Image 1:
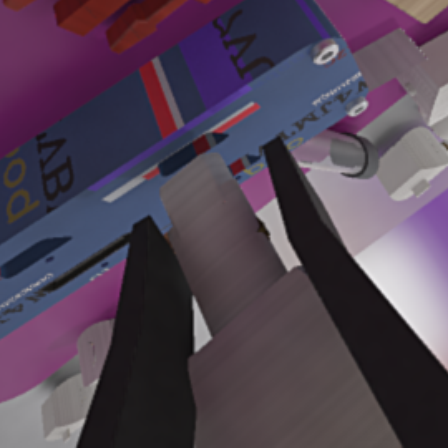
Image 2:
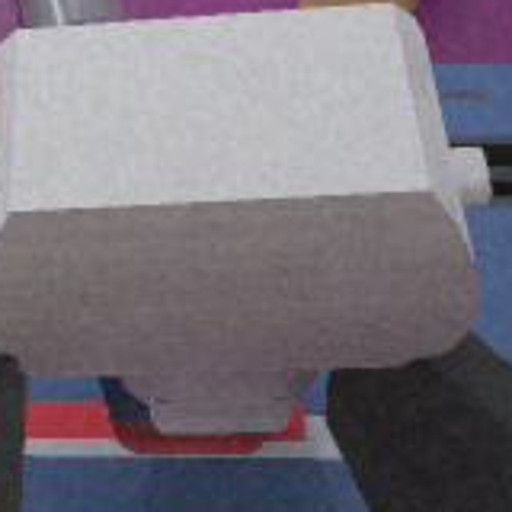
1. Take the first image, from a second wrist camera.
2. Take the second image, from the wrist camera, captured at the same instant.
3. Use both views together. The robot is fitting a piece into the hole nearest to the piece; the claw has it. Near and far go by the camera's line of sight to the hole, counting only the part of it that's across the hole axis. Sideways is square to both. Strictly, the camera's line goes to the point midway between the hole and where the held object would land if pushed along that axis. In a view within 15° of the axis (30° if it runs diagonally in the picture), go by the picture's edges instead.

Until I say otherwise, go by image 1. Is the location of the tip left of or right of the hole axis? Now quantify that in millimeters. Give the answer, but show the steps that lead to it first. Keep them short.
Tip at (185, 173), hole at (190, 152)
Gap along the axis ≈ 3.1 mm
Pushed straight in, it lands at (180, 159)
Its miss has a component of 11.5 px left
Scale that way ≈ 4.31 px/mm
Offset = 11.5 / 4.31 = 2.7 mm
=> 2.7 mm left
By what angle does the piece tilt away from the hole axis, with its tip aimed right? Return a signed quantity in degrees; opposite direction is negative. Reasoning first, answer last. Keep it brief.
Tip at (185, 173)
30 mm back along its center line: (265, 334)
If it were straight, that would be at (248, 346)
The difference has a component of 20.9 px right
At about 5.54 px/mm, that's 20.9 / 5.54 = 3.8 mm
Its rear end leans asin(3.8 / 30) = 7° that way, so its tip points left
=> -7
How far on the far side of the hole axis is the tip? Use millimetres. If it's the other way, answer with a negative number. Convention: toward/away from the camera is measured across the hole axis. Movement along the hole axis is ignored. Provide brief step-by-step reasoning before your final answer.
Image 1: tip at (185, 173), hole at (190, 152)
Image 2: tip at (218, 395), hole at (188, 403)
Let g be the gap along the axis, d the offset away from image 1's camera, and s the offset to the right in image 1
s ≈ -2.7 mm
In image 1 it looks 3.3 mm out along the axis: 0.95 g + 0.32 d = 3.3
In image 2 it looks 1.8 mm out along the axis: 0.27 g + 0.96 d - 0.04 s = 1.8
Solving: g = 3.2 mm, d = 0.9 mm
=> 0.9
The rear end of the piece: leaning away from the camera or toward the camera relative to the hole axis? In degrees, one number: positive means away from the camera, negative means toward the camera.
2
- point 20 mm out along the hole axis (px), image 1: (228, 253)
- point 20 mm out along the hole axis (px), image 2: (206, 344)
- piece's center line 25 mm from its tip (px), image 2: (215, 295)
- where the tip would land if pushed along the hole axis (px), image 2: (215, 403)
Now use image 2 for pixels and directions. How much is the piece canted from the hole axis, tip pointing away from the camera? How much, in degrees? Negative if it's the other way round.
-1
